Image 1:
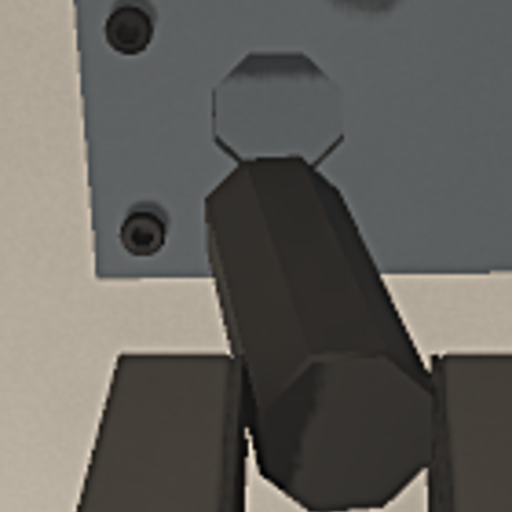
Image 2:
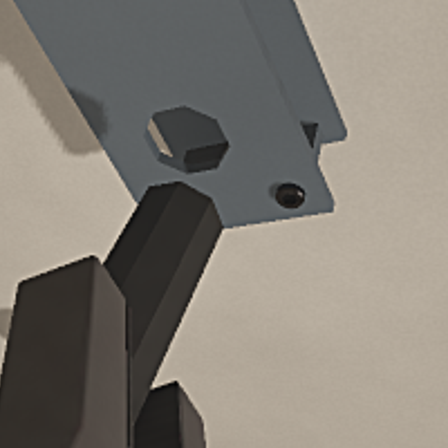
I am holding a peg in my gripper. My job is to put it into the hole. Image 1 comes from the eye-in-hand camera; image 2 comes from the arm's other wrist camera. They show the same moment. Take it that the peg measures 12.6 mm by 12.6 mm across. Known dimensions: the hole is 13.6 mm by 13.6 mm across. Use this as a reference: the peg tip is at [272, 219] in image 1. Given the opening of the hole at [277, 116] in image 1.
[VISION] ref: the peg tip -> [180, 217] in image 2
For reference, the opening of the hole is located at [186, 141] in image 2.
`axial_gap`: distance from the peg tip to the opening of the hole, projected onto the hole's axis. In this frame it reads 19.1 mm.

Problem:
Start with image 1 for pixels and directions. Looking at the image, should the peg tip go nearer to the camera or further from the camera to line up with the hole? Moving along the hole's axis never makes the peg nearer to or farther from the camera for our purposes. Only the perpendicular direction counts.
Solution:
nearer
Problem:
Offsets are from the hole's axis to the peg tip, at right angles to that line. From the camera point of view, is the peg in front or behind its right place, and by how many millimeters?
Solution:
Behind, 3.8 mm
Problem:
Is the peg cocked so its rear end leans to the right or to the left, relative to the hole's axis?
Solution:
right
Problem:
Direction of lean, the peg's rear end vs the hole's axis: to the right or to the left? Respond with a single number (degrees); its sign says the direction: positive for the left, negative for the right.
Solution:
-10
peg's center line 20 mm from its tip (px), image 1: [304, 309]
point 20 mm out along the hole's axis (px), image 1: [270, 183]
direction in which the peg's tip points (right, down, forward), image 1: [-0.17, -0.36, 0.92]
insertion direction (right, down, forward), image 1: [0.00, -0.36, 0.93]
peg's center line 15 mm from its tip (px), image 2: [148, 278]
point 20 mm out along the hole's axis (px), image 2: [156, 225]
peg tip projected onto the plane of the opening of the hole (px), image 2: [207, 136]
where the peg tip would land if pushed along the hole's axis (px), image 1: [279, 151]
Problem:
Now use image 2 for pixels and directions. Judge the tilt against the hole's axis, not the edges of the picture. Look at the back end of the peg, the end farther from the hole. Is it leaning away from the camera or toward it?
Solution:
Toward it
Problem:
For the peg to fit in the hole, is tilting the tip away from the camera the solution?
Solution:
No
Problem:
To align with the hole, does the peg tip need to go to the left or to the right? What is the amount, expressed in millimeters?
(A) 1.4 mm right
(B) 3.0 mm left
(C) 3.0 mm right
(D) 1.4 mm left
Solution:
B
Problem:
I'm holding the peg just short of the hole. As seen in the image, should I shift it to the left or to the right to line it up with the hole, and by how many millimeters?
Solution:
To the left, 3.0 mm
